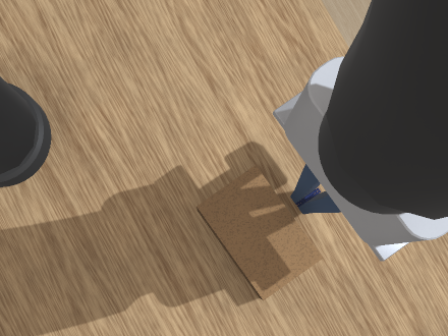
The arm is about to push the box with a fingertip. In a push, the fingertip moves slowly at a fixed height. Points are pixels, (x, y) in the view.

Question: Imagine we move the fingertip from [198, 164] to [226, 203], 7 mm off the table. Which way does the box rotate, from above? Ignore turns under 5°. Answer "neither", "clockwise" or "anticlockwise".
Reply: neither
